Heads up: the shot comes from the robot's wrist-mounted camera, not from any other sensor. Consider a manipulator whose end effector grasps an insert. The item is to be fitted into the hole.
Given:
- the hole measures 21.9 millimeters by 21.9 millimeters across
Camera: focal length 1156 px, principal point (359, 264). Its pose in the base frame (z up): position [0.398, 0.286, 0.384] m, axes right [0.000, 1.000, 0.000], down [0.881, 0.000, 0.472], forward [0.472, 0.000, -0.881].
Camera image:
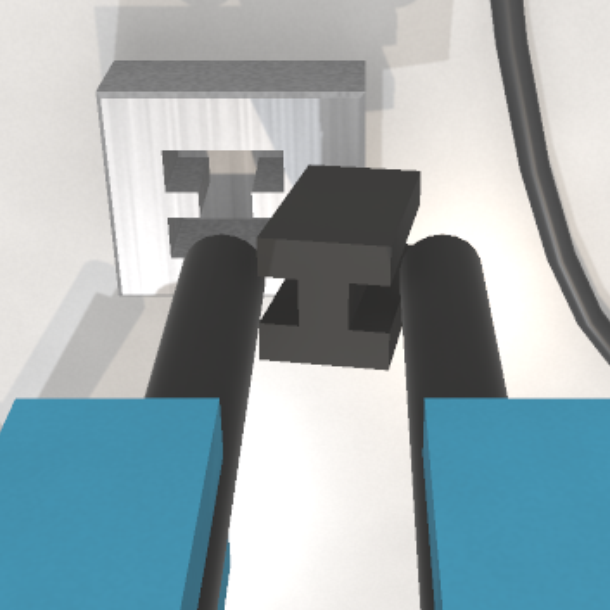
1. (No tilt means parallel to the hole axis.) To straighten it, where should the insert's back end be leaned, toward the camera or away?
It should be leaned away from the camera.

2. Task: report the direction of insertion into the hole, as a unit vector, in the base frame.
[0.00, 0.00, -1.00]

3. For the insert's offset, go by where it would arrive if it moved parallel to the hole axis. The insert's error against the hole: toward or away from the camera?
Toward

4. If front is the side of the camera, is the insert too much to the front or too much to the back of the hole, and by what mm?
Too much to the front, 5.7 mm.

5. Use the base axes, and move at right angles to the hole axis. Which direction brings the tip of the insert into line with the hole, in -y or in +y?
-y

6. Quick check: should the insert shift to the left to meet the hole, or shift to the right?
It should shift to the left.

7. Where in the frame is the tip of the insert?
(363, 221)

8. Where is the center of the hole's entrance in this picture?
(225, 205)

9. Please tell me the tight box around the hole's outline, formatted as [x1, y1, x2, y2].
[163, 150, 286, 257]

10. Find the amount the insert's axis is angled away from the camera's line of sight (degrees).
21 deg

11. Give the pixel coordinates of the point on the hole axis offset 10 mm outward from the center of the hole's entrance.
(219, 229)

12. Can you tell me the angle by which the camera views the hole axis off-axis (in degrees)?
26 deg

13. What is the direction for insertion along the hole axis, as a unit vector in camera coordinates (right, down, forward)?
[0.00, -0.47, 0.88]

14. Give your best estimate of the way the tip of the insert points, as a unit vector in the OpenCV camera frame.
[0.16, -0.36, 0.92]

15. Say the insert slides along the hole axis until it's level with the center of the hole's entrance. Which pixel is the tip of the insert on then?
(363, 193)

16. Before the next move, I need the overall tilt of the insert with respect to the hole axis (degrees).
11 deg

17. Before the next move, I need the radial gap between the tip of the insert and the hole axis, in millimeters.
25.5 mm
